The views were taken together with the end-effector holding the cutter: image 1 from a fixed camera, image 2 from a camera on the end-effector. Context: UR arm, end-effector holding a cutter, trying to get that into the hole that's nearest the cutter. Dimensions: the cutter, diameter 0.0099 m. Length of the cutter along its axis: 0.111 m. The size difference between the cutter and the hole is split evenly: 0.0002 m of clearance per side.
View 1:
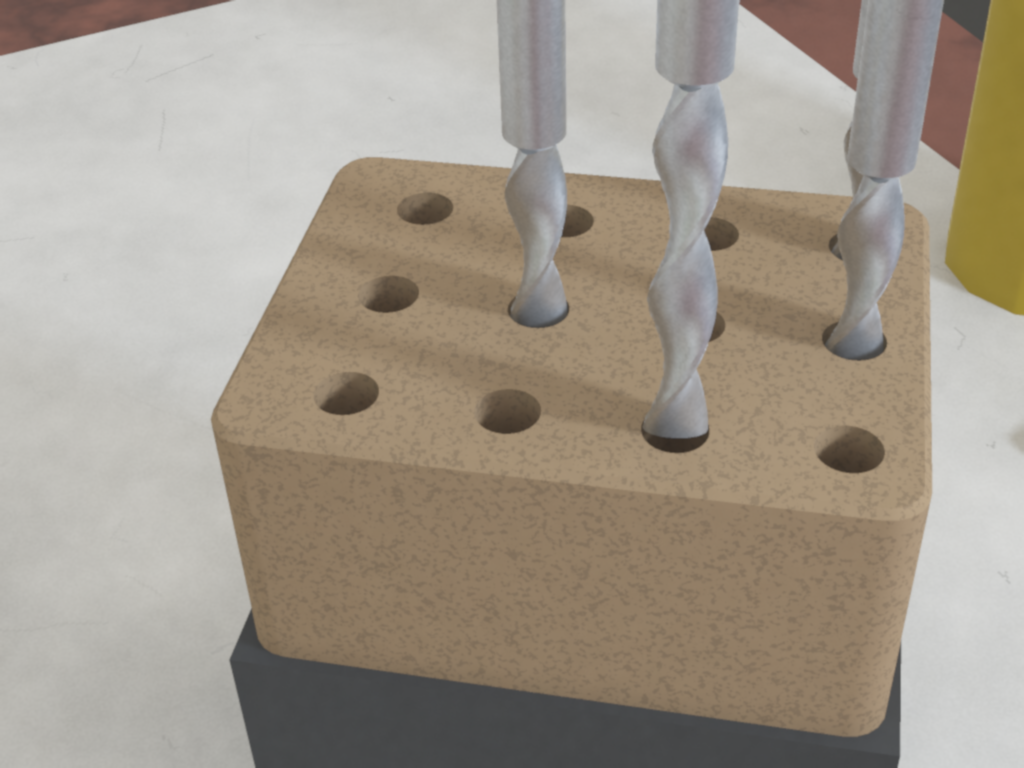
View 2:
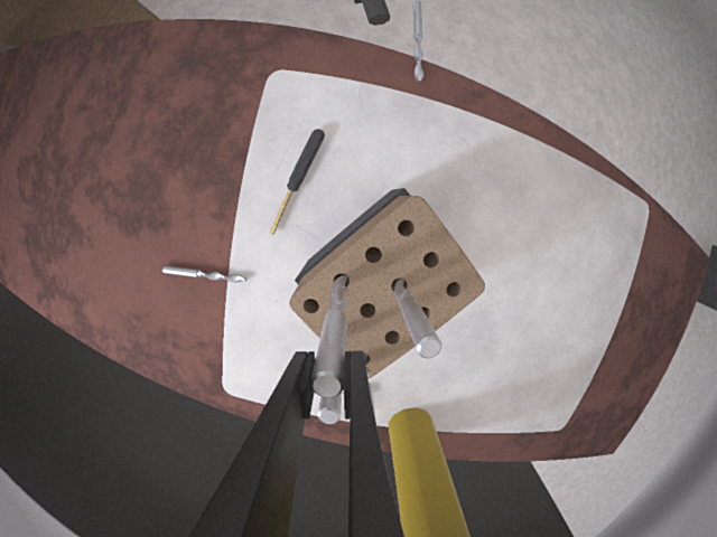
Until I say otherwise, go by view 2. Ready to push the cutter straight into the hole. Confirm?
Yes. It's lined up and straight, so push it straight in.
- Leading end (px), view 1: (675, 428)
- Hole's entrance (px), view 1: (675, 429)
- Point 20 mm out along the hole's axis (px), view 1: (680, 326)
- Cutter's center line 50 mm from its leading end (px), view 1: (690, 146)
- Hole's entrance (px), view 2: (341, 281)
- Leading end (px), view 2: (341, 281)
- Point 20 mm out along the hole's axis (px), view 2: (340, 291)
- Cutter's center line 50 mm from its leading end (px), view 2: (337, 310)
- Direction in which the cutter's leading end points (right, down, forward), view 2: [-0.01, -0.23, 0.97]
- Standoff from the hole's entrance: 0.2 mm
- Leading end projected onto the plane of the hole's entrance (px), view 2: (341, 281)
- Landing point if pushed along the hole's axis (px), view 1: (675, 428)
